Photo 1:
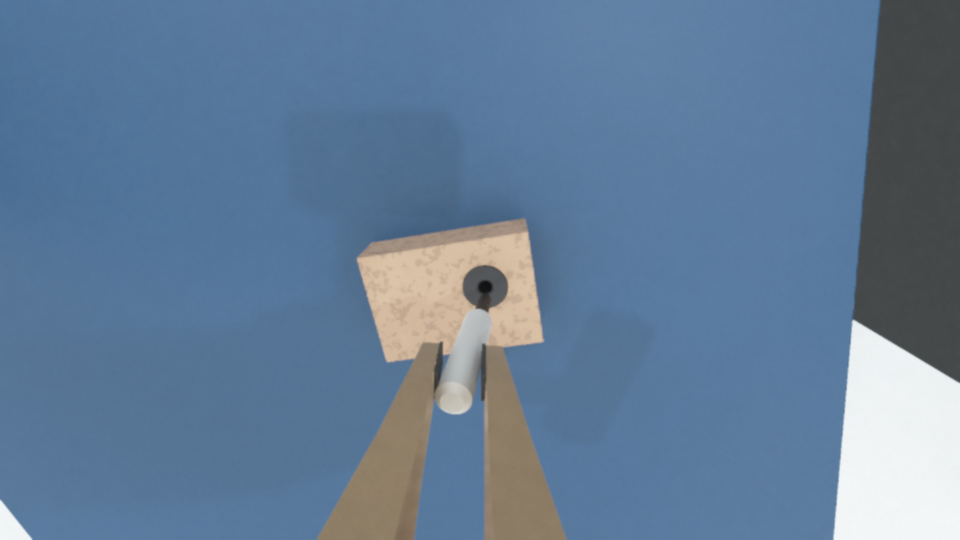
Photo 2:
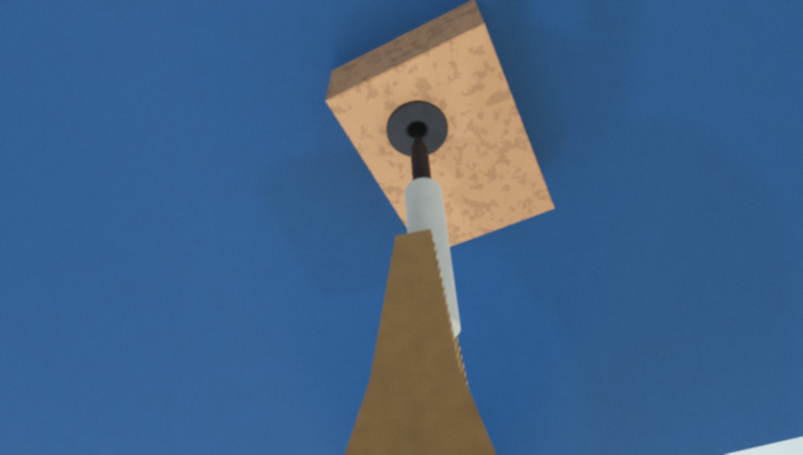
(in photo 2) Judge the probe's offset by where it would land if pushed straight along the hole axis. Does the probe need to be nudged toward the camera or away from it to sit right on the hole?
Away from it
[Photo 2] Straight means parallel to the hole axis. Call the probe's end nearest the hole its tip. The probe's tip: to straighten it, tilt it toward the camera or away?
Away, by 6°.
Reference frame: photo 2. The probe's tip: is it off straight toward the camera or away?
Toward, by 6°.
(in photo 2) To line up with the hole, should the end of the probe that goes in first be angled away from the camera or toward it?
away
